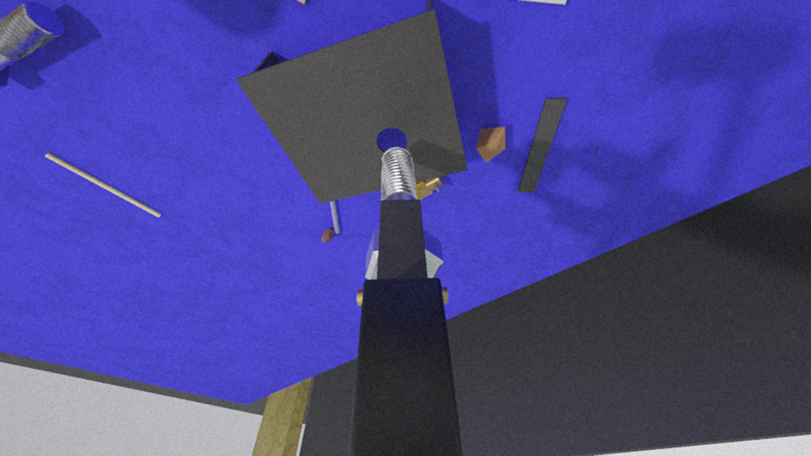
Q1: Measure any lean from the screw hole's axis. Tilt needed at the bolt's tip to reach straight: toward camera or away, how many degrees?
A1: Toward, 3°
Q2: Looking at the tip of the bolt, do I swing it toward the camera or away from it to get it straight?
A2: Toward
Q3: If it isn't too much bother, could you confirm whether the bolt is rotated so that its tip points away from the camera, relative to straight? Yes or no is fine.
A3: Yes
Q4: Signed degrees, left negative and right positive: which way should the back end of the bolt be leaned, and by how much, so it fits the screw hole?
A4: -4°
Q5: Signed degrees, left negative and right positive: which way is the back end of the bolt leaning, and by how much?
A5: +4°
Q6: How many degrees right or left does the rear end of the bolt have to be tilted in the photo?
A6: 4° left.
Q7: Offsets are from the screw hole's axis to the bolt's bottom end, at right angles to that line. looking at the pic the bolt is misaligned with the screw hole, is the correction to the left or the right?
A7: to the left
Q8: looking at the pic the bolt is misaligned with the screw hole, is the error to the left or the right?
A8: to the right
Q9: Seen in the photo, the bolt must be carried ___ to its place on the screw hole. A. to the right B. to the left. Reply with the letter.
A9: B
